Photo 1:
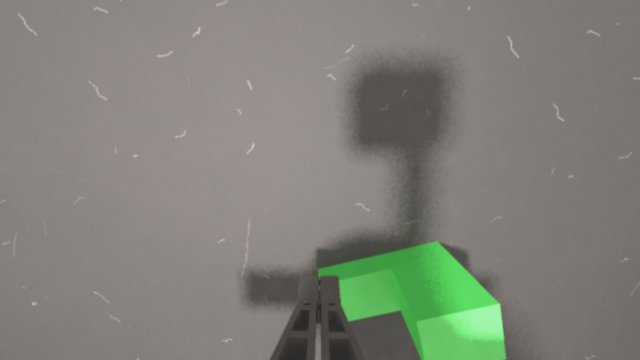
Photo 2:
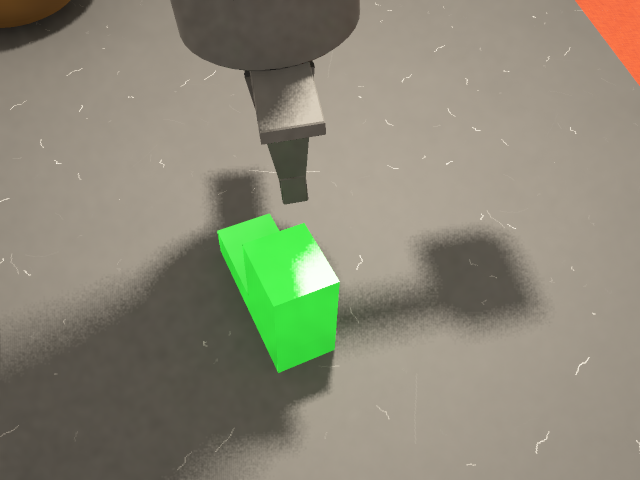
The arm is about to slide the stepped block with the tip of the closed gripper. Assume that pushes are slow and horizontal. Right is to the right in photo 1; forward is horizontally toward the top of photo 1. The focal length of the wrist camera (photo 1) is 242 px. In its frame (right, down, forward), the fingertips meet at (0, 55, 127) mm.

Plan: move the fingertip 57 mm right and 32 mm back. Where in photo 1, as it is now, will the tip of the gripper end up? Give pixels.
(423, 337)

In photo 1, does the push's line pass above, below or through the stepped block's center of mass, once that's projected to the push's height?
Below it

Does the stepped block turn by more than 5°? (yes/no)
yes

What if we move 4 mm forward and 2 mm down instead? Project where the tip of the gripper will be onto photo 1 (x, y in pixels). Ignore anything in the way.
(319, 275)
